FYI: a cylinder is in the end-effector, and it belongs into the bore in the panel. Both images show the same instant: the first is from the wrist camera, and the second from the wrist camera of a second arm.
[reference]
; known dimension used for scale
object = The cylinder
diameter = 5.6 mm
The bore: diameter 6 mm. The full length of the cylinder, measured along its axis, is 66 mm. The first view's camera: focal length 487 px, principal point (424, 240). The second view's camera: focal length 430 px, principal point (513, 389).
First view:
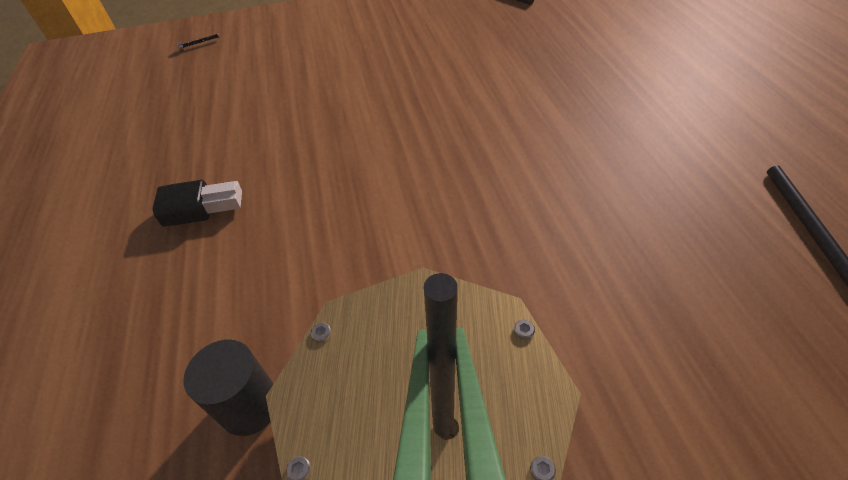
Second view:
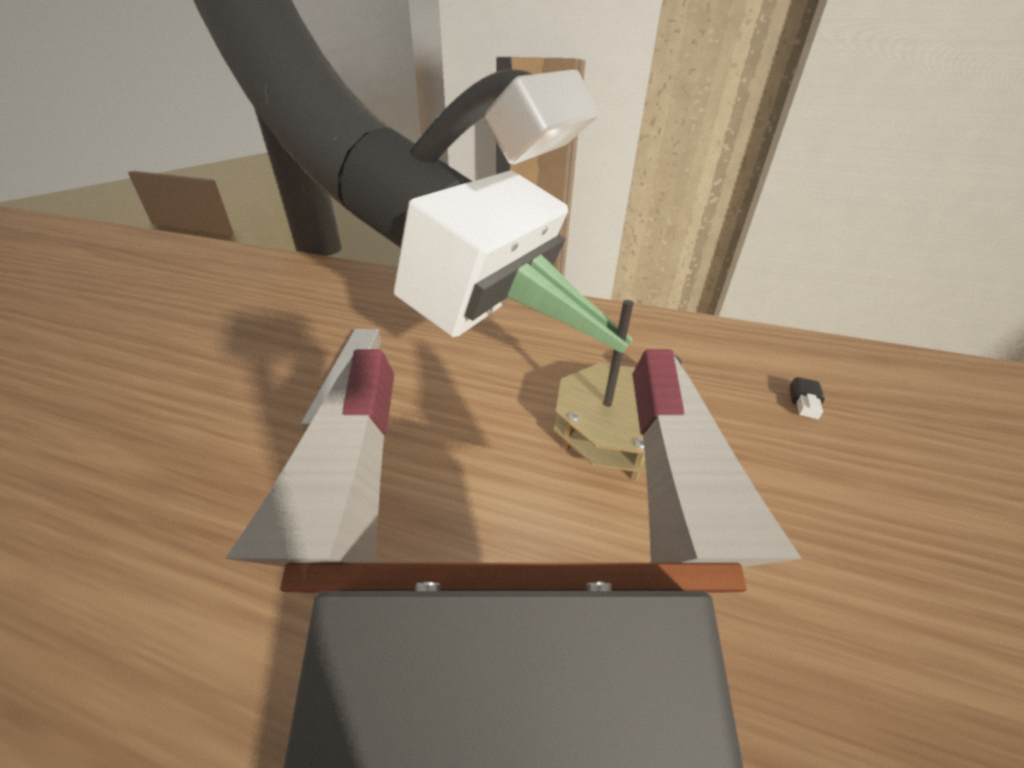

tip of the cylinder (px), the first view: (443, 425)
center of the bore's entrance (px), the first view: (447, 427)
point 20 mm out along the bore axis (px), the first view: (446, 399)
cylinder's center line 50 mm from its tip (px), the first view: (441, 334)
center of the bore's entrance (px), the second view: (607, 403)
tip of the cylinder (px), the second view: (608, 400)
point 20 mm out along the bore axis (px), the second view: (612, 376)
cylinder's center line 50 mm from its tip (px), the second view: (622, 328)
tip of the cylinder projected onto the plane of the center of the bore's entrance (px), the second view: (607, 402)
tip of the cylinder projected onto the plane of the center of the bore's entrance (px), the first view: (443, 427)
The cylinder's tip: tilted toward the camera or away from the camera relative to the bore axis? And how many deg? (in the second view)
away, 1°
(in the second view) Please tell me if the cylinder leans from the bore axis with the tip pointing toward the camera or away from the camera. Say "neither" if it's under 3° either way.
neither
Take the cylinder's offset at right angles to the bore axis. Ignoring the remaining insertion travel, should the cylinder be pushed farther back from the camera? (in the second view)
No.
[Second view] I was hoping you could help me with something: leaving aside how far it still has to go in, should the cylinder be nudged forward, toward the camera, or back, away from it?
forward
